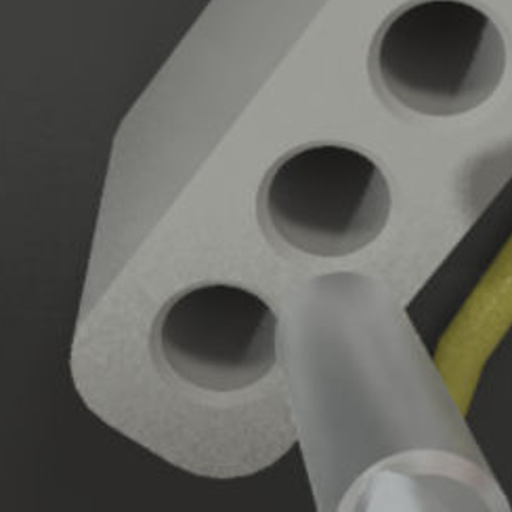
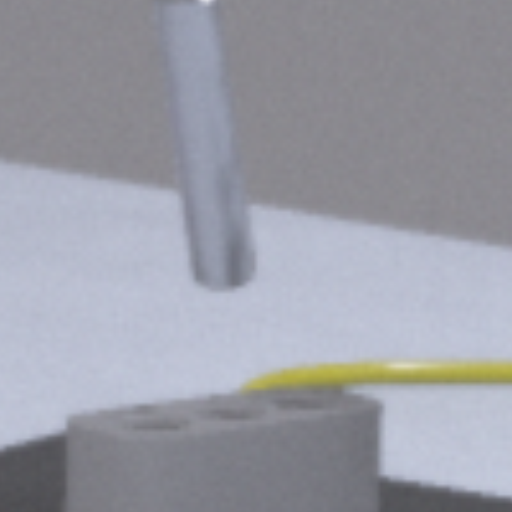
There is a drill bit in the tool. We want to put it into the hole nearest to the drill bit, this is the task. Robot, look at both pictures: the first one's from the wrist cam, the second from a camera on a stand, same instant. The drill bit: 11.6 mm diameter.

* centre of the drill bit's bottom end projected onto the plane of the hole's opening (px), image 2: [221, 410]
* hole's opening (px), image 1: [329, 207]
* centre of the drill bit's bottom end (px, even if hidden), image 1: [341, 336]
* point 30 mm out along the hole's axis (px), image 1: [329, 373]
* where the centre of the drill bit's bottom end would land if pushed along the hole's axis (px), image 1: [339, 207]
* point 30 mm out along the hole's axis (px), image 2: [231, 246]
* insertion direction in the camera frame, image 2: [-0.08, 0.96, 0.28]
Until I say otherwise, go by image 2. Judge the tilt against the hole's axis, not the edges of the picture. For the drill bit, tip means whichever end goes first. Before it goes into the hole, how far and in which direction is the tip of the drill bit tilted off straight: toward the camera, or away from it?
15.2° away from the camera
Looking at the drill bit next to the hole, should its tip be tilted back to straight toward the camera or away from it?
Its tip should be tilted back toward the camera.
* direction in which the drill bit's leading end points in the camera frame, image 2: [0.01, 0.84, 0.54]
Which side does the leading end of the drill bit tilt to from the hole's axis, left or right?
right
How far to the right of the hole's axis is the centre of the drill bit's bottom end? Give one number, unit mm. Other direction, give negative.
-1.0
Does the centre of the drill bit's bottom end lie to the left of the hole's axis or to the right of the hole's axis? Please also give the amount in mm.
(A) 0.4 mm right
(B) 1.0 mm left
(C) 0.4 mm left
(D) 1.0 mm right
B
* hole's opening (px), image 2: [227, 411]
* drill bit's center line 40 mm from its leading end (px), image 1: [397, 476]
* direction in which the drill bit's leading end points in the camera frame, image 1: [-0.05, -0.04, 1.00]
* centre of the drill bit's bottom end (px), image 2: [225, 278]
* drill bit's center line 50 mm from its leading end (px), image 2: [188, 12]
